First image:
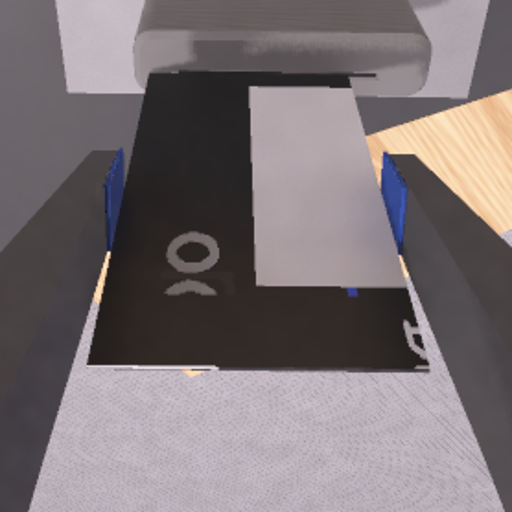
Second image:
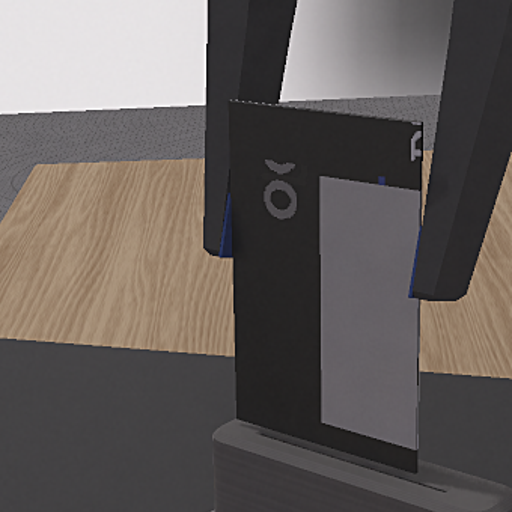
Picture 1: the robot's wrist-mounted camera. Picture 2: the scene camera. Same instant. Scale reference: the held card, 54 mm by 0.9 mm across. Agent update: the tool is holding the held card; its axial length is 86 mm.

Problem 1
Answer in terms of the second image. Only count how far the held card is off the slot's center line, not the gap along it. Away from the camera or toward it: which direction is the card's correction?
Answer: Toward the camera.

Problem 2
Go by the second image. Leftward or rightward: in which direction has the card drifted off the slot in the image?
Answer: Leftward

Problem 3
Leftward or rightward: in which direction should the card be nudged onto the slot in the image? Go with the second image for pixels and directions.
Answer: Rightward

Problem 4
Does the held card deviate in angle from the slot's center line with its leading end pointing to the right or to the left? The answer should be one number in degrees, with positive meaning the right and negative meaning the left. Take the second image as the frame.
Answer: 0
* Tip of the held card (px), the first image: [248, 74]
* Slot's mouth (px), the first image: [278, 75]
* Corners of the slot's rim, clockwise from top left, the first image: [182, 71], [374, 74], [373, 78], [182, 76]
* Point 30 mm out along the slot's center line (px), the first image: [285, 144]
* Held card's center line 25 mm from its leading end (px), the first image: [250, 131]
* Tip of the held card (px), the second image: [322, 445]
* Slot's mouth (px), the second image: [347, 459]
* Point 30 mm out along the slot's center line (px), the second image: [347, 347]
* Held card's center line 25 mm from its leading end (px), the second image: [322, 352]
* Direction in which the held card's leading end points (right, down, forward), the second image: [0.09, 0.94, 0.32]
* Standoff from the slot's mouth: 1.4 mm
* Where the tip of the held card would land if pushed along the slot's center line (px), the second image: [322, 450]
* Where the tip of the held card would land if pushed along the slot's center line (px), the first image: [248, 72]
